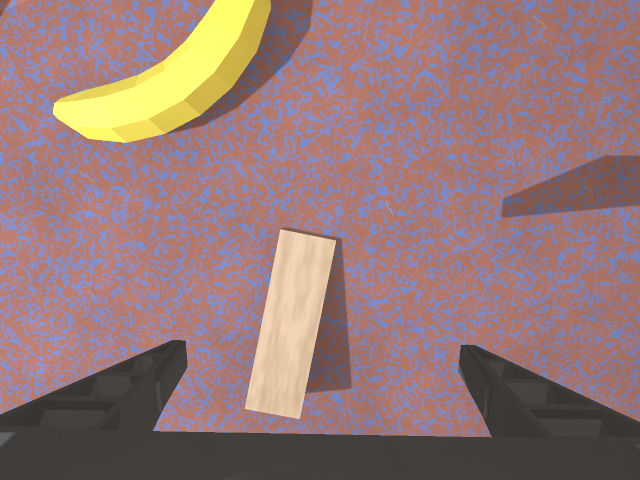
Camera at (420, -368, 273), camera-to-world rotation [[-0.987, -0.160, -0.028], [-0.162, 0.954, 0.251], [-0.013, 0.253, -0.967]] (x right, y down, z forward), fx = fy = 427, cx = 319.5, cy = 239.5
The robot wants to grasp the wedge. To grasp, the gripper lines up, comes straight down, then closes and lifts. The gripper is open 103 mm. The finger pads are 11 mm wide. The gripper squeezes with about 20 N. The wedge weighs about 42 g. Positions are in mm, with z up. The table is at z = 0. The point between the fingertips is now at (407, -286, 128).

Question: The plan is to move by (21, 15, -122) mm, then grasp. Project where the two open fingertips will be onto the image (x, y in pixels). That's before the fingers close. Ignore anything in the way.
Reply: (210, 275) and (366, 277)

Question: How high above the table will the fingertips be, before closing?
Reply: 6 mm

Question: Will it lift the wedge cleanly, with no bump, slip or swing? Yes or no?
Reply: Yes

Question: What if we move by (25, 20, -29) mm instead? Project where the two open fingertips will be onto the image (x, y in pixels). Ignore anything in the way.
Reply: (148, 351) and (375, 355)

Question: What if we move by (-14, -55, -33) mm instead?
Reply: (256, 203) and (501, 206)

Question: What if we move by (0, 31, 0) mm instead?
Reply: (180, 423) and (439, 427)

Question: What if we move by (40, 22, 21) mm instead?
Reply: (45, 422) and (346, 427)
